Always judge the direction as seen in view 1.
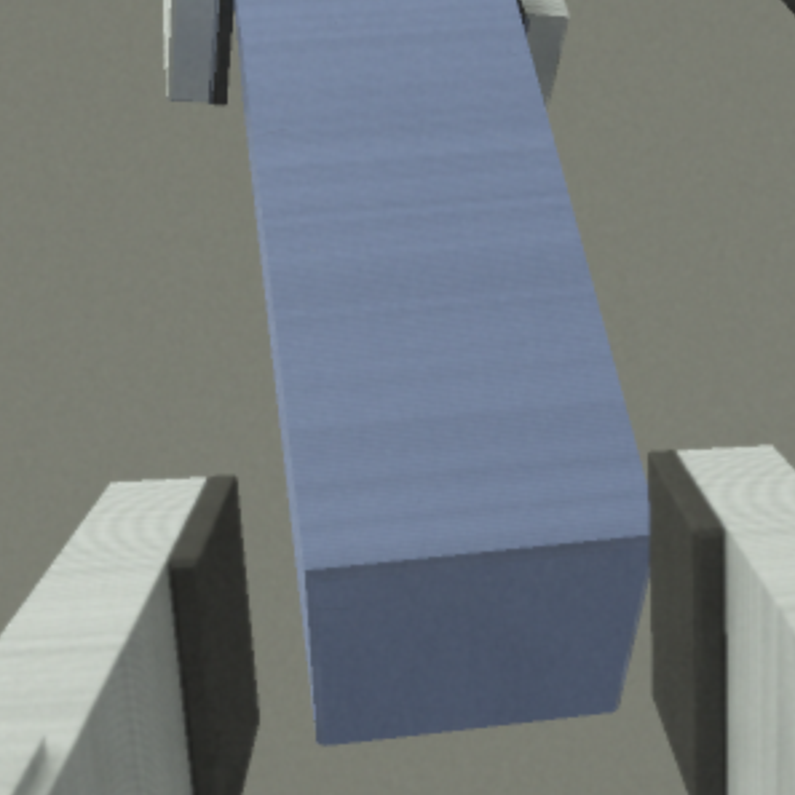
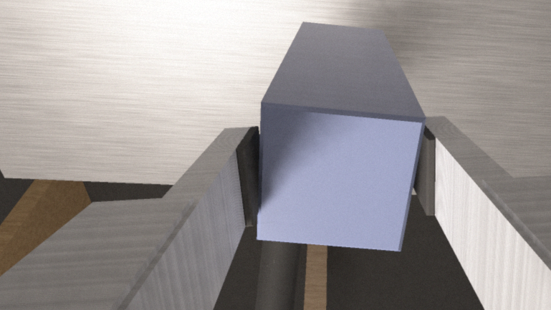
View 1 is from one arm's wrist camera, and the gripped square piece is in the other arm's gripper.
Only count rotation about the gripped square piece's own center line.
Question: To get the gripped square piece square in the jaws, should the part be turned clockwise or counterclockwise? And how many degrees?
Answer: 8 degrees clockwise

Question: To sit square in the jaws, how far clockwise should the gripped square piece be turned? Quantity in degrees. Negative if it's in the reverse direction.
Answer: 8
